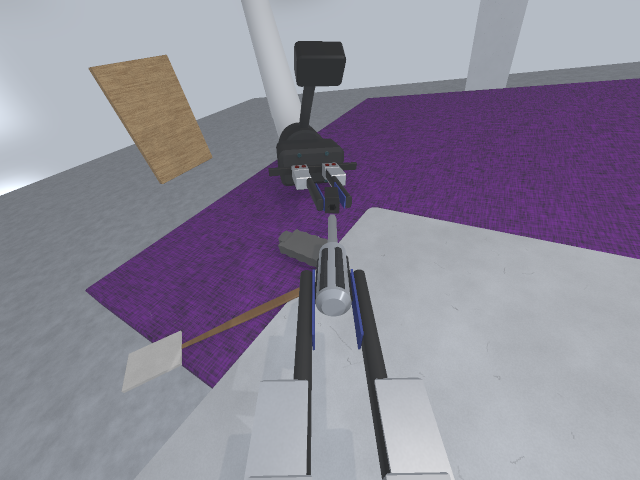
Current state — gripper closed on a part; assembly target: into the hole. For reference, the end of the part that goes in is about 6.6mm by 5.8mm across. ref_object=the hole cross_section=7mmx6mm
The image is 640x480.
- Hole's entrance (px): [332, 207]
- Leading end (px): [332, 217]
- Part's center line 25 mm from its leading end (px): [332, 230]
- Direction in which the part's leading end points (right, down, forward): [0.04, -0.47, 0.88]
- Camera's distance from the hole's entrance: 22.6 cm
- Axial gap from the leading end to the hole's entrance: 19.8 mm
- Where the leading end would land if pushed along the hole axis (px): [331, 206]
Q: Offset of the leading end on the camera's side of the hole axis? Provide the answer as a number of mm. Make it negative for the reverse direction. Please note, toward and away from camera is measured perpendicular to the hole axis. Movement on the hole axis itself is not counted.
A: 1.3
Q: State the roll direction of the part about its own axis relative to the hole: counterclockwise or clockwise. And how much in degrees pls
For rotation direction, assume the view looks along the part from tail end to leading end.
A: Unclear from this view: somewhere between 23.0 degrees clockwise and 13.0 degrees counterclockwise. A closer look or another angle would help.
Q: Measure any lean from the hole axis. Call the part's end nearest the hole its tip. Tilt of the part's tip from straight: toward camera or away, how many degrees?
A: Away, 6.7°
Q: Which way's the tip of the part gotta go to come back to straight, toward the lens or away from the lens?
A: Toward
